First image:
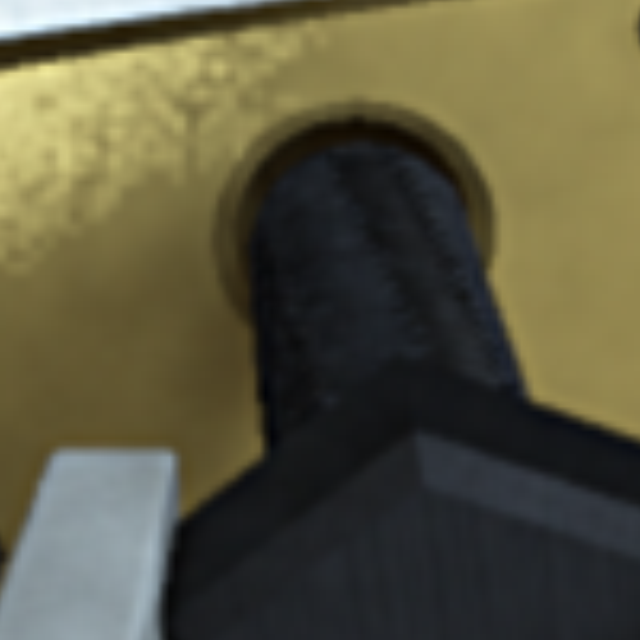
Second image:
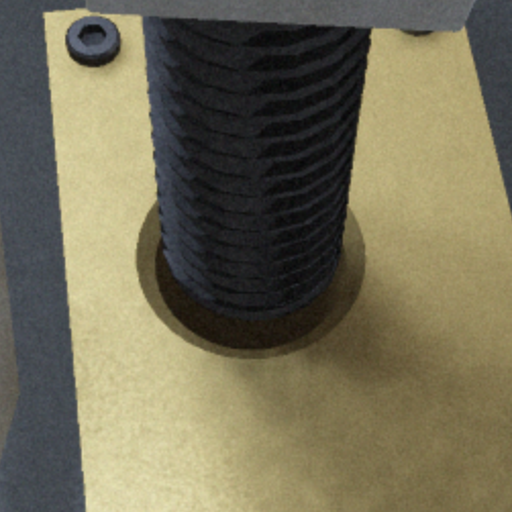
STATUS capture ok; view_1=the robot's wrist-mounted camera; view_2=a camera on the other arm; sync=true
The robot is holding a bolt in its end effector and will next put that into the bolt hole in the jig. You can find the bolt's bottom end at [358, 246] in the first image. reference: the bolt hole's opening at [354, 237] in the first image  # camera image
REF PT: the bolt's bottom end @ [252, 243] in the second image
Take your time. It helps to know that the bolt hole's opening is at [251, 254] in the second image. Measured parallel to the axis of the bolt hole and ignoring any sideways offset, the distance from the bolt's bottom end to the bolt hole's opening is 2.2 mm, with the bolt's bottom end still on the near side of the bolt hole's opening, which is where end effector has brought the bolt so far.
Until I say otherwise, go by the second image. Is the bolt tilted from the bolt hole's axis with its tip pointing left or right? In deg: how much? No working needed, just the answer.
0 degrees
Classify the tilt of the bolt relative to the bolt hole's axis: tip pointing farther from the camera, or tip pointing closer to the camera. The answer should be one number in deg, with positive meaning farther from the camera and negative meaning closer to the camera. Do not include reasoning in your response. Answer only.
0
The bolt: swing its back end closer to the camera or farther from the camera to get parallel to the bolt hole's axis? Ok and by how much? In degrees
0 degrees
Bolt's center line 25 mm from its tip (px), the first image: [379, 345]
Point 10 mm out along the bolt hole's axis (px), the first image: [362, 274]
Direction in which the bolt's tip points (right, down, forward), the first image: [-0.10, -0.43, 0.90]
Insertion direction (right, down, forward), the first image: [-0.10, -0.43, 0.90]
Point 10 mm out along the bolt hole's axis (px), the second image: [252, 208]
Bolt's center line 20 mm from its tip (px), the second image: [254, 143]
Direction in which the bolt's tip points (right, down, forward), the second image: [-0.04, 0.46, 0.88]
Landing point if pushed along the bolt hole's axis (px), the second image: [252, 253]
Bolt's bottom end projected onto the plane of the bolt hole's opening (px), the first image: [356, 238]
